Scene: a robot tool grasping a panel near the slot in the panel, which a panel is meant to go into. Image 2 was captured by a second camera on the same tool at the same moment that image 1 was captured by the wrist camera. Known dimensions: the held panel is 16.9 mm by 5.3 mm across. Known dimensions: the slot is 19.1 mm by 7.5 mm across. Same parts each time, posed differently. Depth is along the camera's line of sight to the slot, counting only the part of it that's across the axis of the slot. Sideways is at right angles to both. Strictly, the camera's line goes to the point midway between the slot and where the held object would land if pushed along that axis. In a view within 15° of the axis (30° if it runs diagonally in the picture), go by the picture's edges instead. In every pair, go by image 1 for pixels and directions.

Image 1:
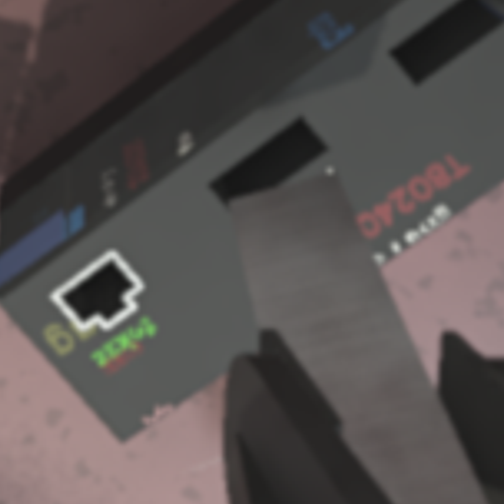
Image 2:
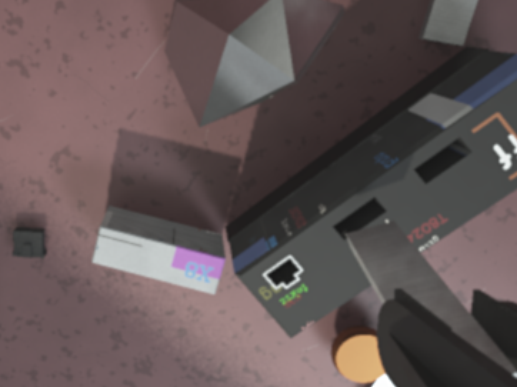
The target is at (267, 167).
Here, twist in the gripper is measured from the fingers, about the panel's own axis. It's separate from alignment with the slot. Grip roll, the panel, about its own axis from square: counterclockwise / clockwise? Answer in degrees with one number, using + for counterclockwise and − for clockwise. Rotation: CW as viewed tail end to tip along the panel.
21
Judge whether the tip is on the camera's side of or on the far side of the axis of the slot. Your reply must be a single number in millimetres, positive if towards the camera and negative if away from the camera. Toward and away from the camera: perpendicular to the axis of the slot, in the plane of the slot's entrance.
-1.8
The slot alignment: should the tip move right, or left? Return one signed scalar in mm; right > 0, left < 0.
-0.5
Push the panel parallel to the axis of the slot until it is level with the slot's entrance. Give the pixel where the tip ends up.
(274, 175)

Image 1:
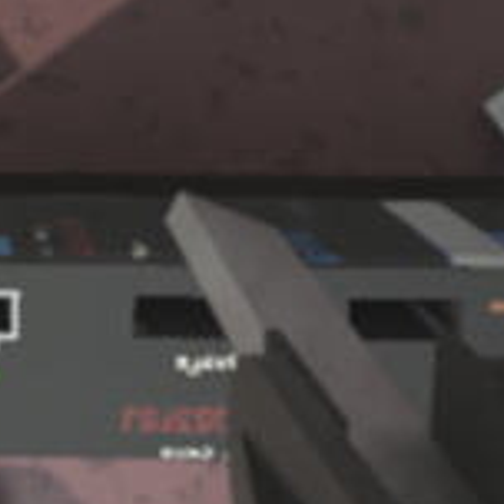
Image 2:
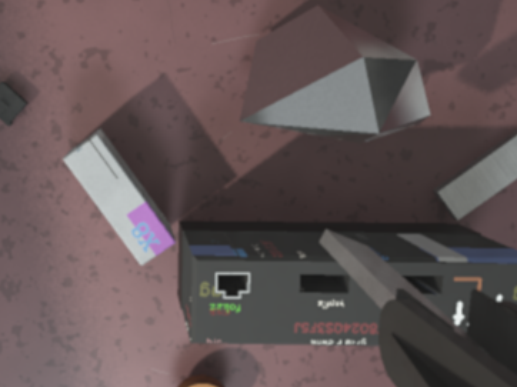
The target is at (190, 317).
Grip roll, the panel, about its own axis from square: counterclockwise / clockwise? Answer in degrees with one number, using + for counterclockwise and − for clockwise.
-22
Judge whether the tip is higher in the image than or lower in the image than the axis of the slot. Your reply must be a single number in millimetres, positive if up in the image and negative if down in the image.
19.2
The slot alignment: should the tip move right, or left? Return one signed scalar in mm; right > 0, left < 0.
-2.0
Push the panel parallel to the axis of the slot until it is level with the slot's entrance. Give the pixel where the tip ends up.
(206, 206)

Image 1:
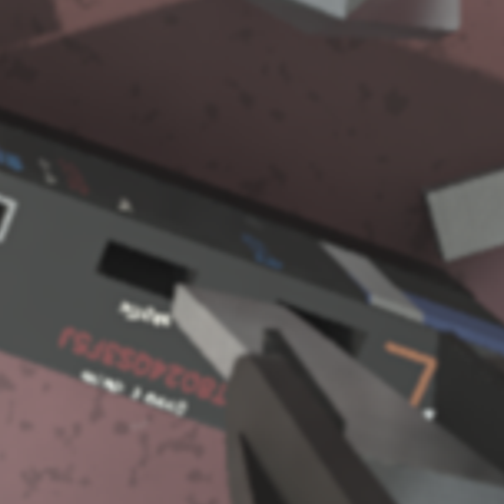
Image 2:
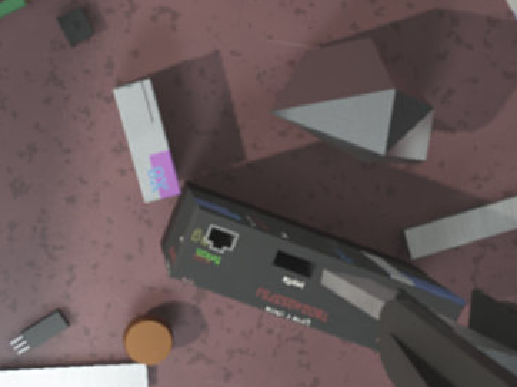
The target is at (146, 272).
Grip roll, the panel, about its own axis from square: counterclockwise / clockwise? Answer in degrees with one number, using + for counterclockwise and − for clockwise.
-12
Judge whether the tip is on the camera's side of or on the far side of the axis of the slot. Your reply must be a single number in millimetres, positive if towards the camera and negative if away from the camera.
6.5
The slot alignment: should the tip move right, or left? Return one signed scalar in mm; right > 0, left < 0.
-8.7
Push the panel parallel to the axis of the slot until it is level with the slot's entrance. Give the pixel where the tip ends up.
(169, 222)

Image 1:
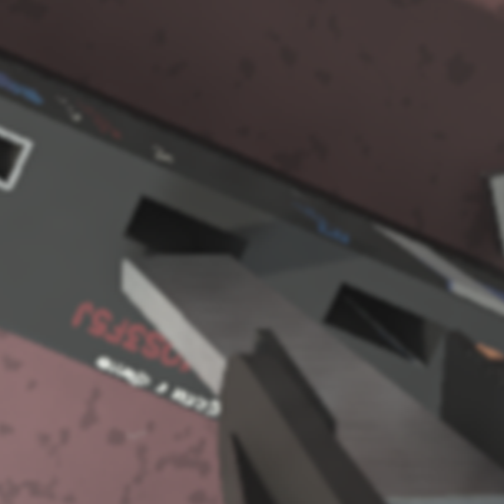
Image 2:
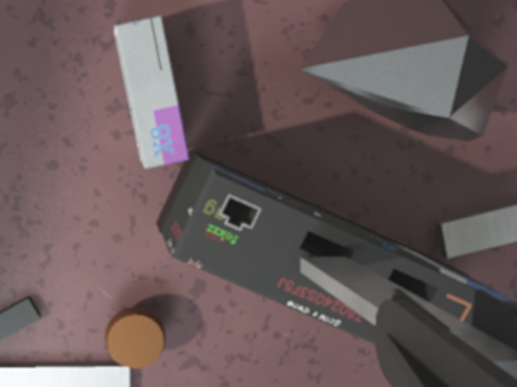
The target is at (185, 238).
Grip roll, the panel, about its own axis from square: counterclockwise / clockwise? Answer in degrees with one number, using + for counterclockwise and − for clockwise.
0
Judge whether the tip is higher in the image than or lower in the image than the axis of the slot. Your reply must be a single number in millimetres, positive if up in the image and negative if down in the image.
-4.8
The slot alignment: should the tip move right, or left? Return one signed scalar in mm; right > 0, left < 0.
2.0
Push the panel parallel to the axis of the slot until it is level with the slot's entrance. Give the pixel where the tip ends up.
(172, 267)

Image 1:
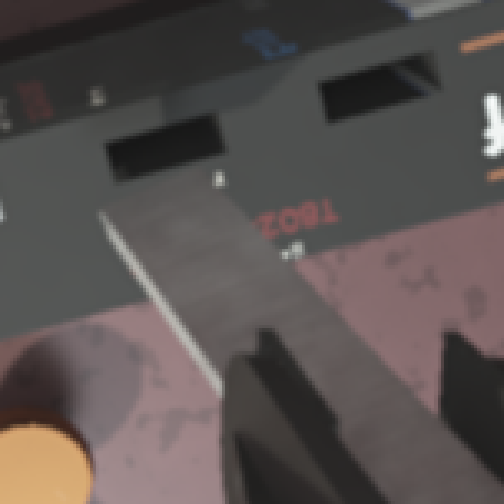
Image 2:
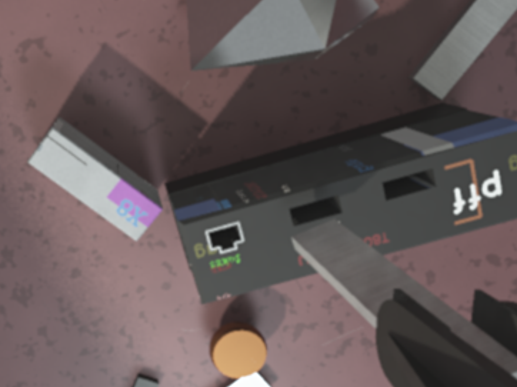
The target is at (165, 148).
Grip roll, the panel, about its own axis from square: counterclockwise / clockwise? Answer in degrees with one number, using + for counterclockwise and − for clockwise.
22
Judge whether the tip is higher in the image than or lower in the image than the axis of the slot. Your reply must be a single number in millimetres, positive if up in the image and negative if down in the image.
-5.1
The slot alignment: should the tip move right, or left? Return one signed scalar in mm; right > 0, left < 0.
4.0
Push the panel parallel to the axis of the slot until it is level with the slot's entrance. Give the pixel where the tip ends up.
(140, 177)
